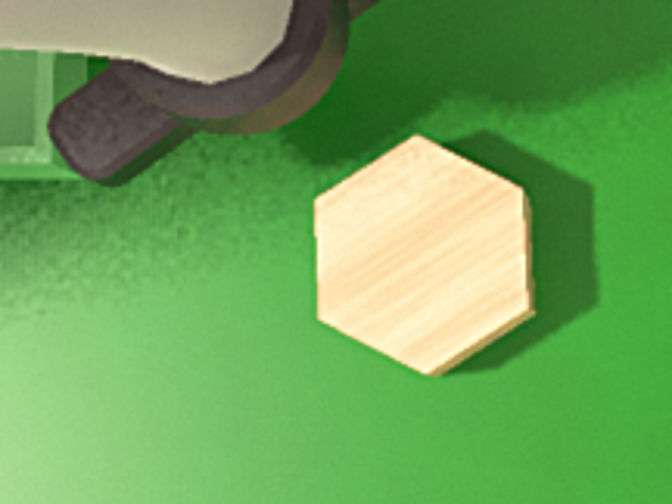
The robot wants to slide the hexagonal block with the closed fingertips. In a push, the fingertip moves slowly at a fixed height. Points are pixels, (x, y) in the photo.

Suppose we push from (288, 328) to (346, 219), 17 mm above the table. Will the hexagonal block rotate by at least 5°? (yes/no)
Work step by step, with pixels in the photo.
In the photo, it goes mostly up.
The center of mass is at (426, 257).
The push's line passes left of the center of mass.
Pushing up, left of the center of mass, turns it clockwise.
Answer: yes
